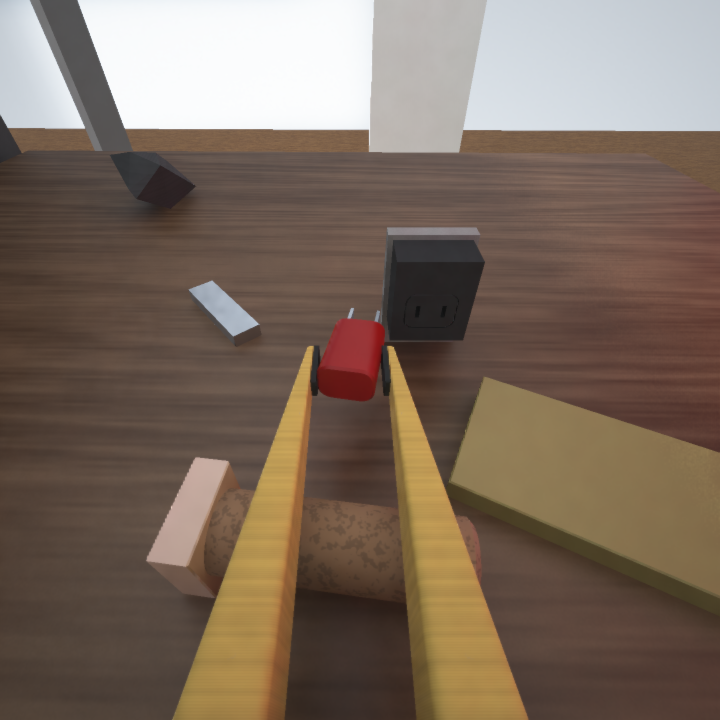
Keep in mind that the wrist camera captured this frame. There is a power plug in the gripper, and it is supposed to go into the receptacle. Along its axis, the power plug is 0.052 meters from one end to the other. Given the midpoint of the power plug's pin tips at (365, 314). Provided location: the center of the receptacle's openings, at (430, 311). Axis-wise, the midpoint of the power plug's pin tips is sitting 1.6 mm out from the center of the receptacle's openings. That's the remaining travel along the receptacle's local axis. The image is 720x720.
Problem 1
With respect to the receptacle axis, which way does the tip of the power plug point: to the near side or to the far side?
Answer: Far side
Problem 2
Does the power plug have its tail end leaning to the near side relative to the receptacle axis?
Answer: Yes
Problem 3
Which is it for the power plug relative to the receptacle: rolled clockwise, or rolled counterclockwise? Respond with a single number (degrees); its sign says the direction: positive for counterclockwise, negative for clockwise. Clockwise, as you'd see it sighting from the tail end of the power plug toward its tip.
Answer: 0
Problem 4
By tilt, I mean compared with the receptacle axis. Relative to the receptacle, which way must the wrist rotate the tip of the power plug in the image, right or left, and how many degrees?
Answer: Left, 9 degrees
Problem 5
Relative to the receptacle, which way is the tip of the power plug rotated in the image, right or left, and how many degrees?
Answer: Right, 9 degrees
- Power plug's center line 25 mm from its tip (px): (357, 344)
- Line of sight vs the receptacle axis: 39 degrees
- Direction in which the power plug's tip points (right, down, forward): [0.18, -0.60, 0.78]
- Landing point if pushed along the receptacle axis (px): (365, 312)
